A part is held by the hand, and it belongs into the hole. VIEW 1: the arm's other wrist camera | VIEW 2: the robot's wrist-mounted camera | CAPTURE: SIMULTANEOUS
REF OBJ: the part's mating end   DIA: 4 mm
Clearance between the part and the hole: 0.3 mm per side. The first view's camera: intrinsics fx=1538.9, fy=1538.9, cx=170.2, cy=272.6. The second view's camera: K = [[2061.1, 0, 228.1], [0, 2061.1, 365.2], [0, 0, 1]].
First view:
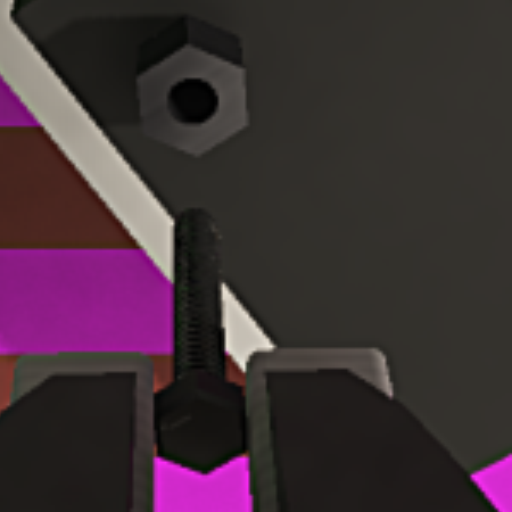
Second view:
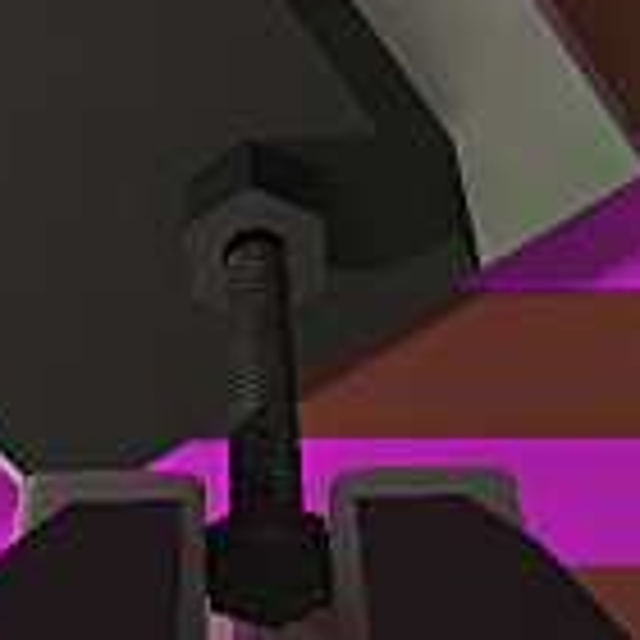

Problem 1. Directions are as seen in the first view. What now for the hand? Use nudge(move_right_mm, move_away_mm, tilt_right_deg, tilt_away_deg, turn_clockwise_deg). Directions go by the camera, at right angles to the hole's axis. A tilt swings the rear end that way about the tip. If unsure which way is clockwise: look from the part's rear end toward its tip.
nudge(0.1, -6.1, 0, 2, 0)
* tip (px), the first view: (195, 227)
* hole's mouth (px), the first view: (192, 101)
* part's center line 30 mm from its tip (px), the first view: (201, 430)
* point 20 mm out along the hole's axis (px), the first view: (196, 207)
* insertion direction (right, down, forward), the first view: [0.00, -0.51, 0.86]
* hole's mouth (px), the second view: (256, 257)
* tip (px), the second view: (257, 268)
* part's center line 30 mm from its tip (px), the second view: (269, 576)
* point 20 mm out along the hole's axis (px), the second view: (261, 417)
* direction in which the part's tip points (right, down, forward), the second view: [-0.01, -0.56, 0.83]
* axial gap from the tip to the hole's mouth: 12.3 mm
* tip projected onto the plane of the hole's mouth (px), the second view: (254, 178)
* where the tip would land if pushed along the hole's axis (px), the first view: (193, 162)
